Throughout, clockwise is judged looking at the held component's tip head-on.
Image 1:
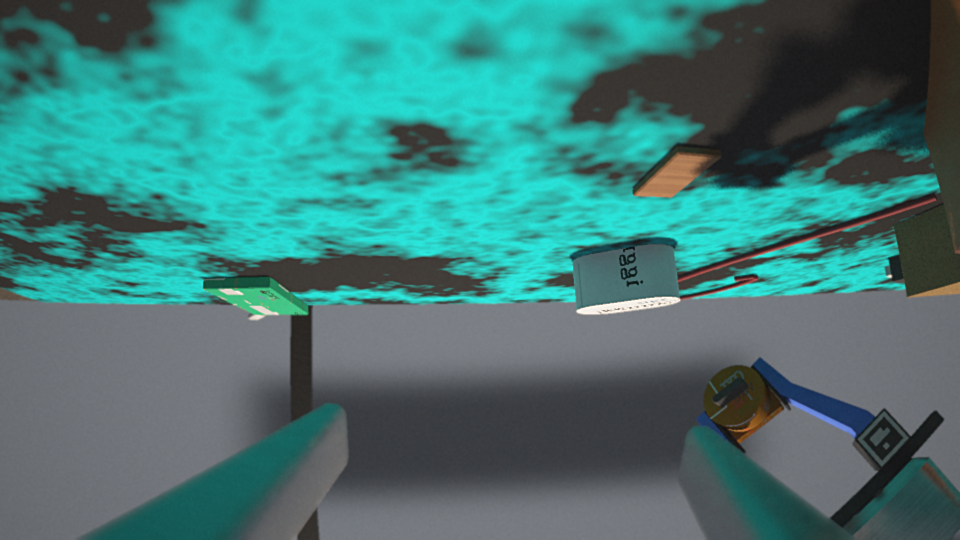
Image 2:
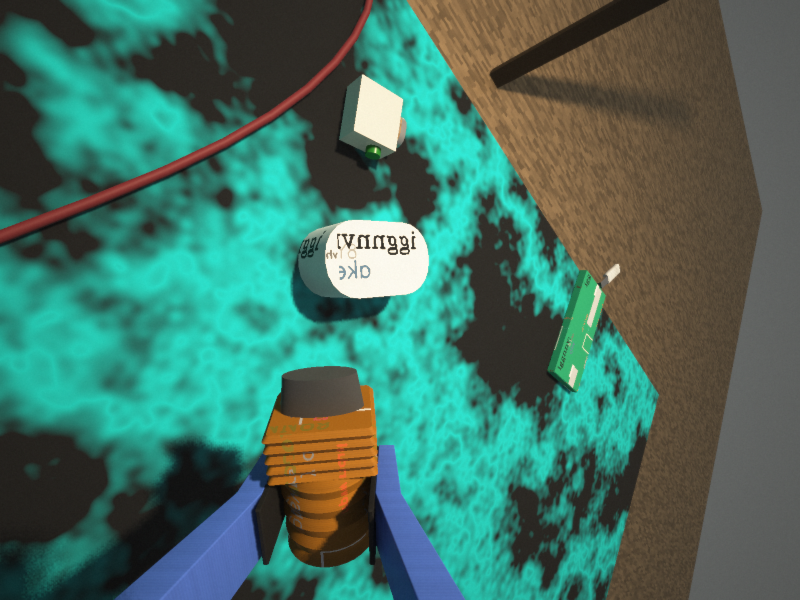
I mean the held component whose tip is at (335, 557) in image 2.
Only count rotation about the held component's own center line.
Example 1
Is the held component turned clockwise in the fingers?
yes

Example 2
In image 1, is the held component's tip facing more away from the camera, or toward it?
toward

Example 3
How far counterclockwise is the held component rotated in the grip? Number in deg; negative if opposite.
-7
